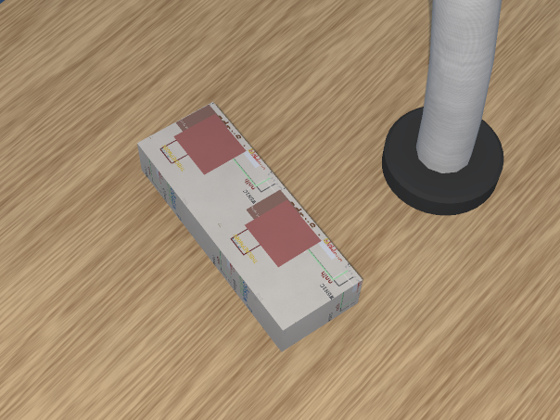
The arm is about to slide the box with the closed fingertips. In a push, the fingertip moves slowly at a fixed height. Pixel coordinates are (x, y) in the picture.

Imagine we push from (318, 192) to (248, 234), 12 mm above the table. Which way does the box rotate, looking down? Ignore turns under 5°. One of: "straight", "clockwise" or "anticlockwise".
clockwise

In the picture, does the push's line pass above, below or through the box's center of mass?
Below it

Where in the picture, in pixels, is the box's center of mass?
(245, 221)

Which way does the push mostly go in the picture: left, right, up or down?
left
